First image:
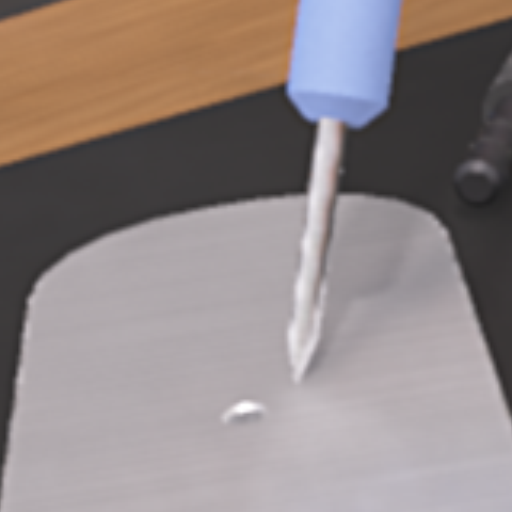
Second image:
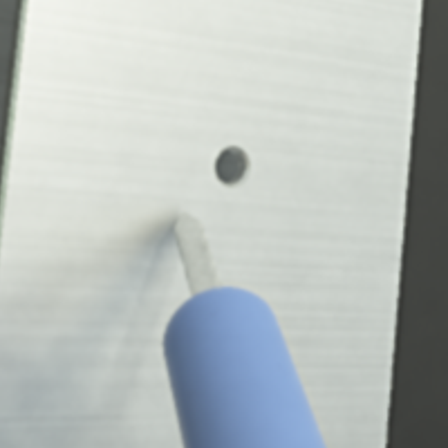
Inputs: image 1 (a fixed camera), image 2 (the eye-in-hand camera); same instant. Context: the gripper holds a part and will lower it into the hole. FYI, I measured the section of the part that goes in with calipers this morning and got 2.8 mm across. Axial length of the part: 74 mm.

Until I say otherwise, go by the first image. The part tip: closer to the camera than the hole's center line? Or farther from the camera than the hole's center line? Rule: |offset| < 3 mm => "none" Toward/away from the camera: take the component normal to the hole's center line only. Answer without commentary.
farther
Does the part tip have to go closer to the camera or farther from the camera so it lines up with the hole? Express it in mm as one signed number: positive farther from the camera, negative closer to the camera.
-5
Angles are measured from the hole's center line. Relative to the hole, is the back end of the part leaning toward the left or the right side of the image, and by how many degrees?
Toward the right side, 18 degrees
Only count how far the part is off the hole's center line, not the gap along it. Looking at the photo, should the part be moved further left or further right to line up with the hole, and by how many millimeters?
Further left, 5 mm
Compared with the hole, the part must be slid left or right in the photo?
Left
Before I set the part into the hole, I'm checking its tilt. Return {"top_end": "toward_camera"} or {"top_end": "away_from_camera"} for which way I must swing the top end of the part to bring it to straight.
{"top_end": "toward_camera"}
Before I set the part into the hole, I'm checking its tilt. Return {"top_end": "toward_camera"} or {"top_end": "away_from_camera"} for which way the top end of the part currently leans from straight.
{"top_end": "away_from_camera"}
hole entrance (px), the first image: [245, 414]
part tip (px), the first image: [296, 381]
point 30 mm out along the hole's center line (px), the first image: [188, 100]
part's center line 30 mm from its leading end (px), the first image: [342, 63]
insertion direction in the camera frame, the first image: [0.14, 0.91, 0.40]
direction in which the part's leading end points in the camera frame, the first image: [-0.14, 0.99, 0.01]
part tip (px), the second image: [183, 213]
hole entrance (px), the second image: [232, 166]
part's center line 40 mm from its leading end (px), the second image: [247, 426]
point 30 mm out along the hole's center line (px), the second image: [412, 174]
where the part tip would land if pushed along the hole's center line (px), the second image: [182, 213]
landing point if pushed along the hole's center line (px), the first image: [296, 384]
